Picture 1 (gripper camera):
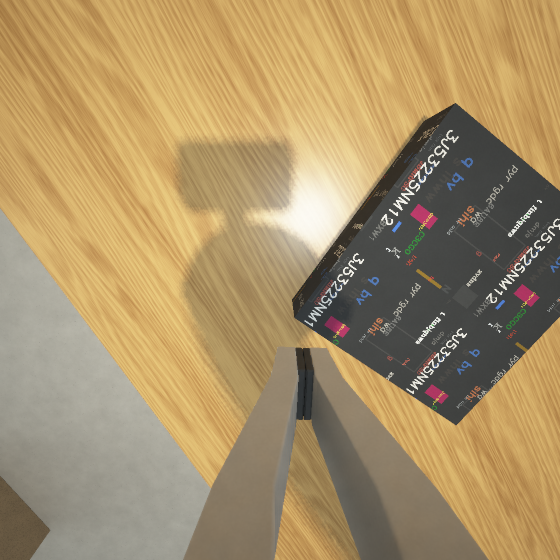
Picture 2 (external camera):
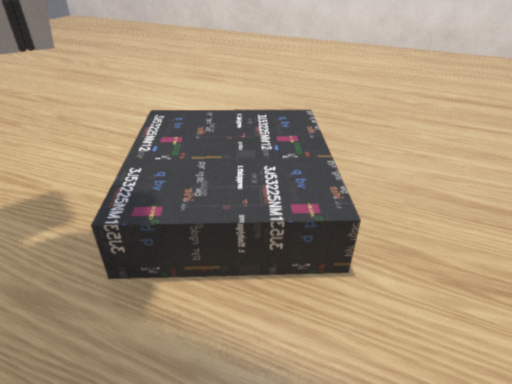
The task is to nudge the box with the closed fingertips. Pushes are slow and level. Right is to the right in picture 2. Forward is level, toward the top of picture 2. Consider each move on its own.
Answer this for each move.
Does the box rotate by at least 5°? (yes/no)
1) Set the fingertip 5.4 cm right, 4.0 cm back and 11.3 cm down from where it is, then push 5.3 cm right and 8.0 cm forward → yes
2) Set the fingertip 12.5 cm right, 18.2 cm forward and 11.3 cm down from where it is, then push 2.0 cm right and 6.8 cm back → yes
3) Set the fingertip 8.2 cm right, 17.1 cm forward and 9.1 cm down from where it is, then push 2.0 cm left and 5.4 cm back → yes
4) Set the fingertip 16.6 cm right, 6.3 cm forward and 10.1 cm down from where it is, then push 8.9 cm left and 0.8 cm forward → no
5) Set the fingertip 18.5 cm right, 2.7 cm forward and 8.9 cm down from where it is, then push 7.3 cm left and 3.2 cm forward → no
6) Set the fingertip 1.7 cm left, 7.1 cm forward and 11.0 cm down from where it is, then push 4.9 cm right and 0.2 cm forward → no
